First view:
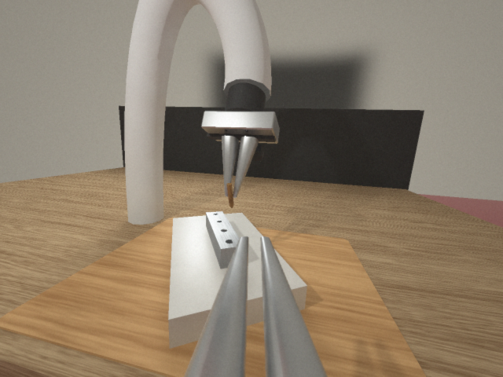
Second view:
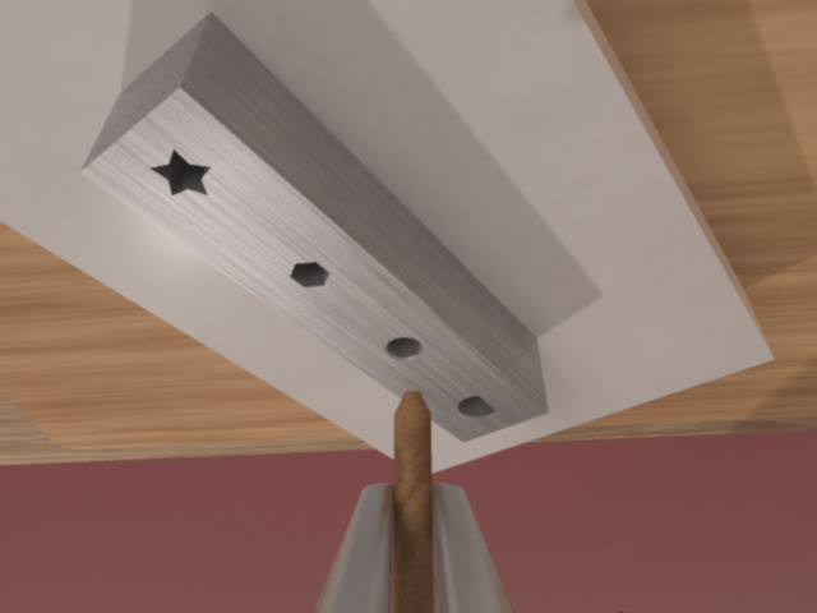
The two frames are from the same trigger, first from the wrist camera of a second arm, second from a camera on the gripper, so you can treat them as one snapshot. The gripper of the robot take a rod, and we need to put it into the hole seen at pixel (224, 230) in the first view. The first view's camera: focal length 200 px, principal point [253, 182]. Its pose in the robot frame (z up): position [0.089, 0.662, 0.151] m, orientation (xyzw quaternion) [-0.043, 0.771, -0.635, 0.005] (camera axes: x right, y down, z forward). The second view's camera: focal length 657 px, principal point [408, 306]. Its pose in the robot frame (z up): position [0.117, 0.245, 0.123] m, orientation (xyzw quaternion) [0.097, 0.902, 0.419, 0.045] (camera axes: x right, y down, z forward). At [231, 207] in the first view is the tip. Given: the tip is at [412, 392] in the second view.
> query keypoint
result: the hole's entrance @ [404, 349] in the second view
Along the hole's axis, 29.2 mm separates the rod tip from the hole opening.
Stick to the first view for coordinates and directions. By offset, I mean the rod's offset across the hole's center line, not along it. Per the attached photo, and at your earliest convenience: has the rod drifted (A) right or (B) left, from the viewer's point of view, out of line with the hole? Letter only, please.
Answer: A
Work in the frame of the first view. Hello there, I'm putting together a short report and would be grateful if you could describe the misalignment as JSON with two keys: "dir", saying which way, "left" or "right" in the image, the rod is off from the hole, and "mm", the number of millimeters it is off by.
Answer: {"dir": "right", "mm": 11}
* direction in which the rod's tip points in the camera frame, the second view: [0.00, -0.93, 0.37]
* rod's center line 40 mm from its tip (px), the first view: [229, 186]
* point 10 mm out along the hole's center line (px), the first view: [224, 224]
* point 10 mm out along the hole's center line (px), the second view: [404, 380]
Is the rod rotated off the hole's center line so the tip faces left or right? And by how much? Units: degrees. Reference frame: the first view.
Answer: right, 7°
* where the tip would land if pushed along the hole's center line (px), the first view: [231, 224]
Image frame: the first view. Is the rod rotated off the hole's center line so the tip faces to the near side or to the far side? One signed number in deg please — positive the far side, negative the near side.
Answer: 17
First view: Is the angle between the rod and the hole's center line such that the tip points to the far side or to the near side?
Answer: far side
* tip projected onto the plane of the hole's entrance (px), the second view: [411, 287]
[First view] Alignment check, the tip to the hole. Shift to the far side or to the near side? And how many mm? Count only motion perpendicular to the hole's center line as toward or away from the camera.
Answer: near side, 22 mm
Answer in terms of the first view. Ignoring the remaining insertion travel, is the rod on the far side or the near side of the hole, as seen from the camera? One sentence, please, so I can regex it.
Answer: It is on the far side.
